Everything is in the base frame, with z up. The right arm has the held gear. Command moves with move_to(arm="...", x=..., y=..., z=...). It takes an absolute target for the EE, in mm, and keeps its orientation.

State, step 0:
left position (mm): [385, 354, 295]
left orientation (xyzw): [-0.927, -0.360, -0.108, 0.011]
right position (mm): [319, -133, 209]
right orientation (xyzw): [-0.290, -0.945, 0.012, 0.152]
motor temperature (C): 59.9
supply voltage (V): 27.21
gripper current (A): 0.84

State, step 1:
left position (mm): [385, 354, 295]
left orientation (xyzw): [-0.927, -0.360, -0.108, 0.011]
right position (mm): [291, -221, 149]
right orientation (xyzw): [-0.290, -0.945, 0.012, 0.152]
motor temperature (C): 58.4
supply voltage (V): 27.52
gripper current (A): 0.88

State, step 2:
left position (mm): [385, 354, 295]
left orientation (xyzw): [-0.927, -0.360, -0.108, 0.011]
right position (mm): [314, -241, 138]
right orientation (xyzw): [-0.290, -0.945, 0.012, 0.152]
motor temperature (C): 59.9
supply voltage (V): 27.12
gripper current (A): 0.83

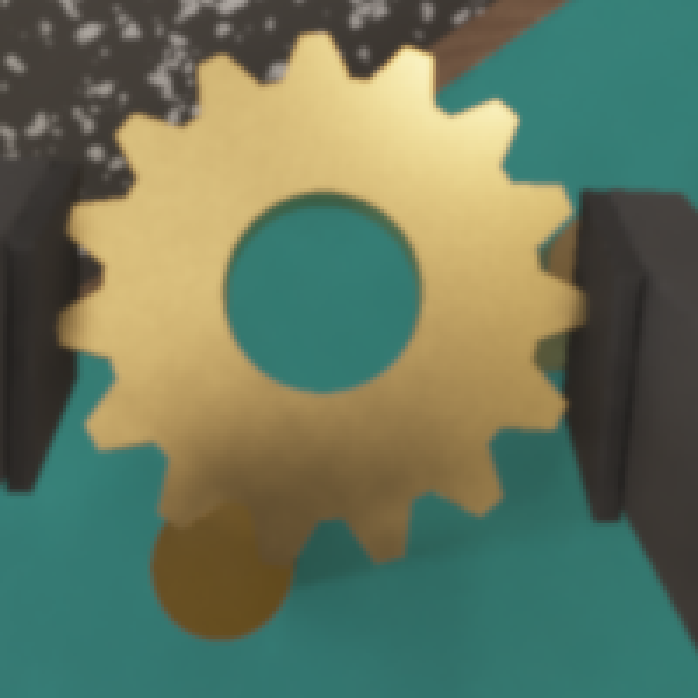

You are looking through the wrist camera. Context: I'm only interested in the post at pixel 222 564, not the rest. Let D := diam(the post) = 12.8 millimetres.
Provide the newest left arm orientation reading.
[-0.927, -0.360, -0.108, 0.011]
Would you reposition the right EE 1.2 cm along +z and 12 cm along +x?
move_to(arm="right", x=434, y=-241, z=150)
